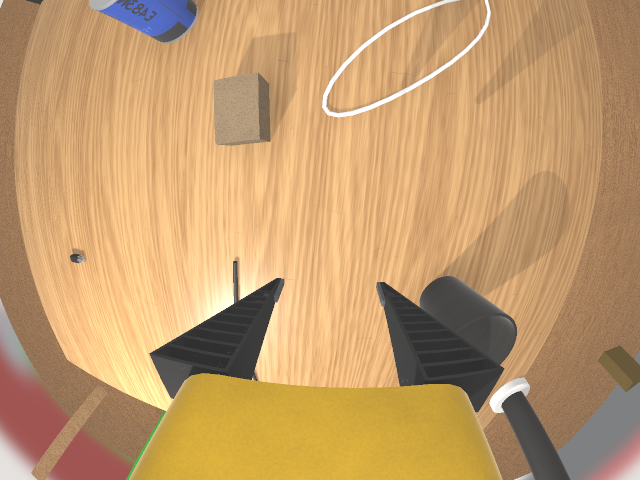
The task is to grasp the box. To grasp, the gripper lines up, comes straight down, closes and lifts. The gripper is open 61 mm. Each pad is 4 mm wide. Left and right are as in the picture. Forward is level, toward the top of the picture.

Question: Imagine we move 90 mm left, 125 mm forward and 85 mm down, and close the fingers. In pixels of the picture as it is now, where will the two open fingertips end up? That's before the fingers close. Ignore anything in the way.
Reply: (208, 117) and (267, 111)

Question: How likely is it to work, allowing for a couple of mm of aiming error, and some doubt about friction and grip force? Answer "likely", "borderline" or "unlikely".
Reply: likely

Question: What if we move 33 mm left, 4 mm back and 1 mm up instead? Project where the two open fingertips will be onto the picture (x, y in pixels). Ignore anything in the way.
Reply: (238, 284) and (326, 289)

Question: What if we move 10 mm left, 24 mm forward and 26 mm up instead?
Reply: (256, 263) and (369, 267)
